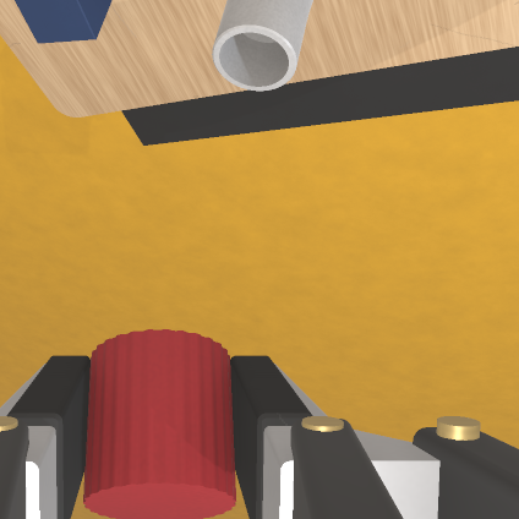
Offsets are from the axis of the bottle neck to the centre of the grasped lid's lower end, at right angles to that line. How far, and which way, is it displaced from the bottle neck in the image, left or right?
2.4 mm left

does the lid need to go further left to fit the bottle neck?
no

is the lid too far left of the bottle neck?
yes

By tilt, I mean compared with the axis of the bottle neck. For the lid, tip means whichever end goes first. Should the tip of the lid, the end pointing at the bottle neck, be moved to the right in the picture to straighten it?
Yes
